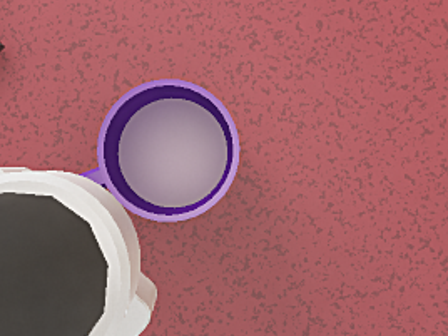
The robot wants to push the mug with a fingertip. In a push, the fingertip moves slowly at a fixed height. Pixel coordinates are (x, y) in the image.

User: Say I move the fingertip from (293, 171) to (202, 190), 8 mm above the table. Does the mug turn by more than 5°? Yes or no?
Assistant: Yes
